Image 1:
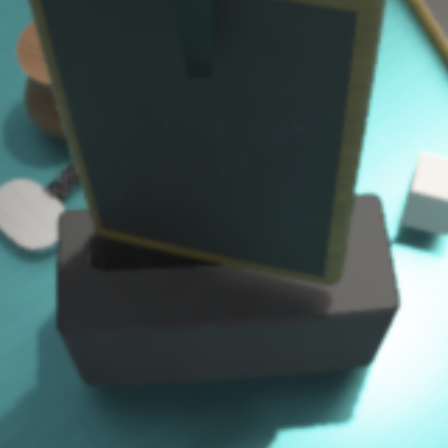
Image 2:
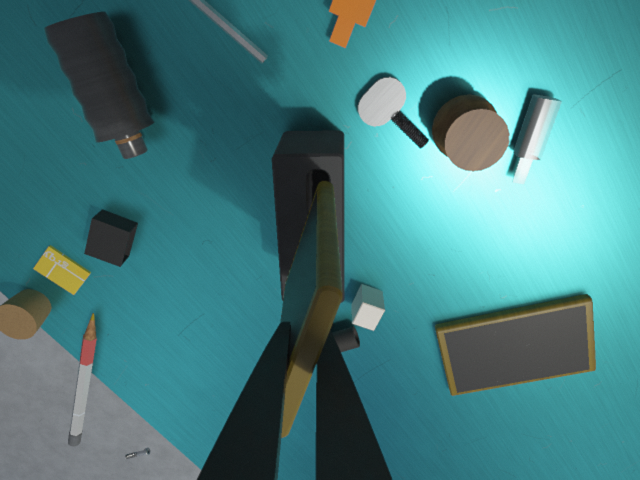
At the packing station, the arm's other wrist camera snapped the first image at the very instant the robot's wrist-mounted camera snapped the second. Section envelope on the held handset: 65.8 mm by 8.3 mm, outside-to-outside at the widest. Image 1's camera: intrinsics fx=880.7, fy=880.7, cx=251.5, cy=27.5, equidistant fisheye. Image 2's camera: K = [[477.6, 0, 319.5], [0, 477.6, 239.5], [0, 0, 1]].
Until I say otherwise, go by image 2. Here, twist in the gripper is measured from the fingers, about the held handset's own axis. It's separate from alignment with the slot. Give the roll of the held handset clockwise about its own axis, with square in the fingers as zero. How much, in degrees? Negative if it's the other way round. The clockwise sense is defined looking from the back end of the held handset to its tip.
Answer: 17
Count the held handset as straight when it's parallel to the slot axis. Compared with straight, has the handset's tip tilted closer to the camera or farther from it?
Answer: Farther from the camera.
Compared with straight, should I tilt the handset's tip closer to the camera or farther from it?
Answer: Closer to the camera.
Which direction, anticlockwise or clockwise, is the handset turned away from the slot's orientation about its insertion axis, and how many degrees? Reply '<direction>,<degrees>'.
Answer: clockwise,19
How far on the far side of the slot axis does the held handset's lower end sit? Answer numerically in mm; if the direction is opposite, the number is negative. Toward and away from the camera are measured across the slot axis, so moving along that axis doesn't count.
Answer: 1
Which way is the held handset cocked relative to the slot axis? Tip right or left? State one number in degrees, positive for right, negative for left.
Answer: -2
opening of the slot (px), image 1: [214, 244]
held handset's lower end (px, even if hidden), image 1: [216, 249]
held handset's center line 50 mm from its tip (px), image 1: [206, 137]
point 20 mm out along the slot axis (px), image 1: [214, 209]
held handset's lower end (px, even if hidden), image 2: [308, 237]
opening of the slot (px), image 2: [319, 231]
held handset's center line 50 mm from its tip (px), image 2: [305, 286]
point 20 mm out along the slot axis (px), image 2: [317, 248]
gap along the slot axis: 8 mm
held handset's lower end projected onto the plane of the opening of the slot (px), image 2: [309, 231]
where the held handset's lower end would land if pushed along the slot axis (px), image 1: [216, 262]
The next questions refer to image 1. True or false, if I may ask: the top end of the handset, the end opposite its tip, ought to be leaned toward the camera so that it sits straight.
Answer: True
